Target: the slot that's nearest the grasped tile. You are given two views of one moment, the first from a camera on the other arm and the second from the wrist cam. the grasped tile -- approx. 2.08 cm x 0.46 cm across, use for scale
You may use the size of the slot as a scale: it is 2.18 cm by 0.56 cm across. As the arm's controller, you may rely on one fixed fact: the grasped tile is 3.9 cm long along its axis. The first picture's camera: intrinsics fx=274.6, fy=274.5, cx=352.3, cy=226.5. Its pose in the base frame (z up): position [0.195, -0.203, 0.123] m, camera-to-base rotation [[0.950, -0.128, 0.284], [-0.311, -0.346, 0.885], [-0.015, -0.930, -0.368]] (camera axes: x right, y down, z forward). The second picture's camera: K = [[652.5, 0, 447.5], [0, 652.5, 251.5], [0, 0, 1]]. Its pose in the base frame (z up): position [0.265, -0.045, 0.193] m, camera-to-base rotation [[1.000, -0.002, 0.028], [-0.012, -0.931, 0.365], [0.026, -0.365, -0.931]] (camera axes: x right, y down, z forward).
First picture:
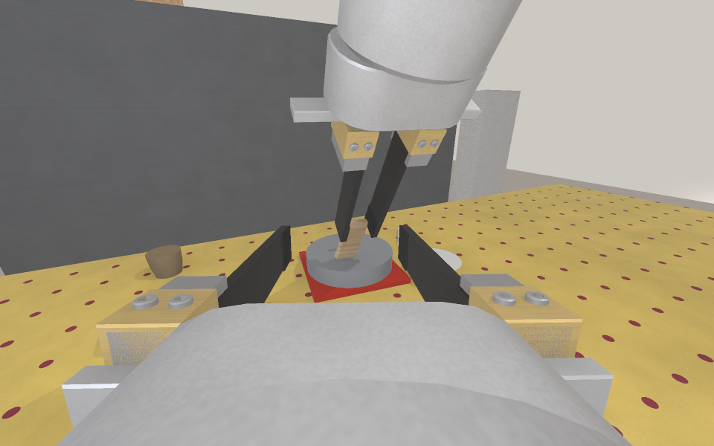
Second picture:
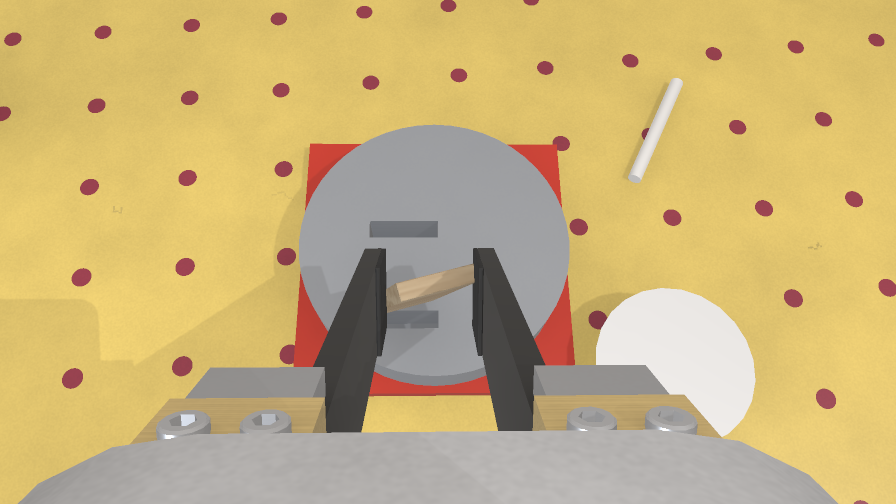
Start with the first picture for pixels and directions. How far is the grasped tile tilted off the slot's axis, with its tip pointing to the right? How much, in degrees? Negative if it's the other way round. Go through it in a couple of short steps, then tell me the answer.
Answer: Tip at (344, 256)
30 mm back along its center line: (355, 228)
If it were straight, that would be at (344, 226)
The difference has a component of 11.1 px to the right
At about 1.14 px/mm, that's 11.1 / 1.14 = 9.7 mm
Its back end leans asin(9.7 / 30) = 19° that way, so its tip points to the left
=> -19
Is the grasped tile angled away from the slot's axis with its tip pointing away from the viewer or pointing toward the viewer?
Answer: away
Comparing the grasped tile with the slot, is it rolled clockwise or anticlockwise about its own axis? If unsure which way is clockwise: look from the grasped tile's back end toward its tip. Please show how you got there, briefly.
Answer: Across its tip, its midline runs from (335, 257) to (353, 255)
Matched to the slot, that would run from (334, 255) to (355, 257)
So it's rolled about 18° anticlockwise
=> anticlockwise
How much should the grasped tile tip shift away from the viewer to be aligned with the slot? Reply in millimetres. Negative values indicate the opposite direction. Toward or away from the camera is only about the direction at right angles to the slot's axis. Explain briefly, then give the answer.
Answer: The first picture: tip at (344, 256), slot at (347, 262)
The second picture: tip at (399, 301), slot at (402, 319)
Let g be the gap along the axis, d the offset away from the first picture's camera, and s the offset to the right in the first picture
s ≈ -2.1 mm
In the first picture it looks 5.5 mm out along the axis: 0.87 g + 0.49 d = 5.5
In the second picture it looks 5.3 mm out along the axis: 0.27 g + 0.87 d - 0.41 s = 5.3
Solving: g = 4.2 mm, d = 3.8 mm
=> -3.8
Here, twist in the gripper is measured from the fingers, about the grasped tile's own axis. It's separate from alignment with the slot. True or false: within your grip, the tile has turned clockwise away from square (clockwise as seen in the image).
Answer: False
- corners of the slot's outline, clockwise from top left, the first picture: (334, 263), (357, 259), (359, 262), (336, 266)
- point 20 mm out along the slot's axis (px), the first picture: (346, 242)
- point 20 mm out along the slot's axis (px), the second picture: (399, 299)
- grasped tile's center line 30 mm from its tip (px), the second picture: (428, 287)
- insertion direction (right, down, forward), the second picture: [-0.03, 0.36, 0.93]
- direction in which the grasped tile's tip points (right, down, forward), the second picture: [-0.32, 0.20, 0.93]
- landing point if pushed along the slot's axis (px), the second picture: (399, 305)
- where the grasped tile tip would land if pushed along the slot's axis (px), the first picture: (345, 260)
